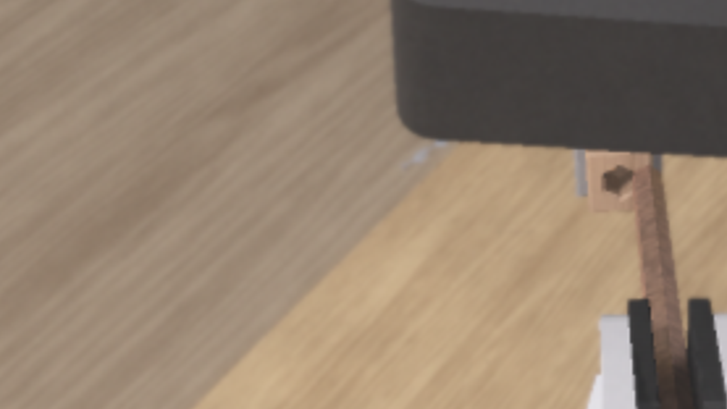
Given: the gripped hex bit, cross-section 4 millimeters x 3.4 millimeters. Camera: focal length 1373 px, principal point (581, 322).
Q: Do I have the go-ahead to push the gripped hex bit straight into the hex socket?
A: Not yet. Tilt the gripped hex bit's rear end 7° away from the camera, pivoting on its tip. Twist it 8° counterclockwise, as seen from its rear end. Shift the gripped hex bit 3.3 mm left and 1.2 mm away from the camera. Then guide it straight in.
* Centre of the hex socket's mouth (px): (620, 183)
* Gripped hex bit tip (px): (646, 178)
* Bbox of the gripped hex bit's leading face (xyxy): [632, 164, 661, 192]
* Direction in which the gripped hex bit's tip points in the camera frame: [-0.01, -0.54, 0.84]
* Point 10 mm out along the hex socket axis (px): (624, 230)
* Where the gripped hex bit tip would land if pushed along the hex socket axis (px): (646, 171)
